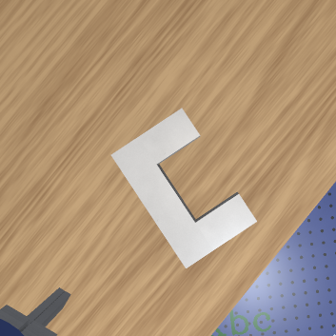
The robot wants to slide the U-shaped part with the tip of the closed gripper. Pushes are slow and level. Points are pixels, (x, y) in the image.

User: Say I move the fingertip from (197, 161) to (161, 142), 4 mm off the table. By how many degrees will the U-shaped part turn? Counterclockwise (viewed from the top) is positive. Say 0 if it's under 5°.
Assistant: 16

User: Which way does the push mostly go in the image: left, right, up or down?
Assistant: left
